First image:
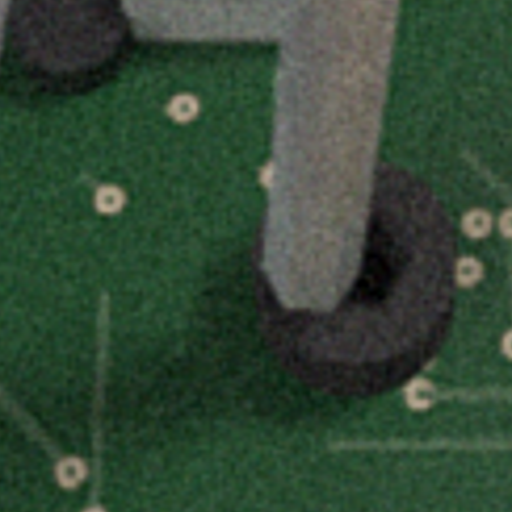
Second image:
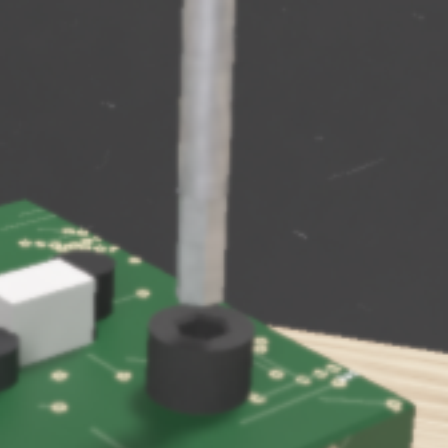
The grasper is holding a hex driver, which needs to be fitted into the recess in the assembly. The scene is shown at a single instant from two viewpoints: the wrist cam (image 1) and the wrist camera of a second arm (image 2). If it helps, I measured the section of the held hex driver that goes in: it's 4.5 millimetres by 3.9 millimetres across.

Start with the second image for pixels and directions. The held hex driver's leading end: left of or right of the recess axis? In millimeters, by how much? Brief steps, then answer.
Lower end at [199, 300], recess at [201, 326]
Gap along the axis ≈ 3.8 mm
Pushed straight in, it lands at [197, 339]
Its miss has a component of 3.9 px left
Scale that way ≈ 10.87 px/mm
Offset = 3.9 / 10.87 = 0.4 mm
Final answer: 0.4 mm left
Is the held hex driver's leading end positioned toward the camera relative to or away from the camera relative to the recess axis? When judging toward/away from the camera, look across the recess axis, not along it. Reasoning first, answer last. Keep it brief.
The second image: lower end at [199, 300], recess at [201, 326]
The first image: lower end at [310, 270], recess at [355, 258]
Let g be the gap along the axis, d the offset away from the second image's camera, and s the offset to the right in the second image
s ≈ -0.4 mm
In the second image it looks 2.3 mm out along the axis: 0.9 g + 0.43 d = 2.3
In the first image it looks -2.1 mm across the axis (right is positive): 0.69 d + 0.73 s = -2.1
Solving: g = 3.8 mm, d = -2.6 mm
Final answer: Toward
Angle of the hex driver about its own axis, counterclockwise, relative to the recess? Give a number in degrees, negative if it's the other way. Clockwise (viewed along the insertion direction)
-2
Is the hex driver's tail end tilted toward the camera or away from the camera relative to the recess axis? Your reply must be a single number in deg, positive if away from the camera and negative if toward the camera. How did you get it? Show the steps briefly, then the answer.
Lower end at [199, 300]
20 mm back along its center line: [206, 82]
If it were straight, that would be at [211, 88]
The difference has a component of 7.6 px away from the camera
At about 3.36 px/mm, that's 7.6 / 3.36 = 2.3 mm
Its tail end leans asin(2.3 / 20) = 7° that way, so its lower end points toward the camera
Final answer: 7
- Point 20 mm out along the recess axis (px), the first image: [354, 120]
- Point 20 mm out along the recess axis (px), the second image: [214, 120]
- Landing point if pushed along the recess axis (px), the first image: [311, 293]
